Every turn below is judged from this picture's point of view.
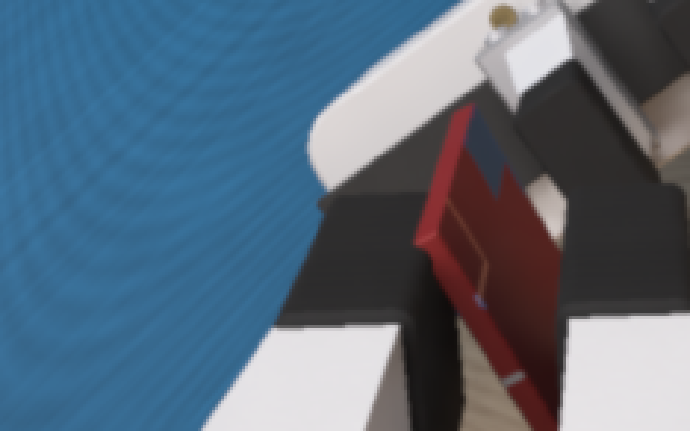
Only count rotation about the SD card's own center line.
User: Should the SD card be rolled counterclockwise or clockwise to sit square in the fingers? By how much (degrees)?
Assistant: 26° clockwise
